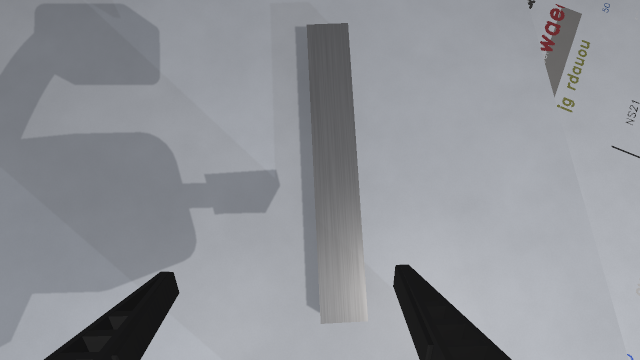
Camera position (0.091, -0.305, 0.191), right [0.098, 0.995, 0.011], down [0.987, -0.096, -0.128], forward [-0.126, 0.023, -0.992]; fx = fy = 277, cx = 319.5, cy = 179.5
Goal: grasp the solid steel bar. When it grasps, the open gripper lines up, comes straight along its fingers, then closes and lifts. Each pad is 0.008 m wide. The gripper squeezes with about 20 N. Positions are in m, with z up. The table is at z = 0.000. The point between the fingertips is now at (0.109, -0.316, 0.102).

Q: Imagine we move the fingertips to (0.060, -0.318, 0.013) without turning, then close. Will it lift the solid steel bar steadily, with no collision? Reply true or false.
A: false
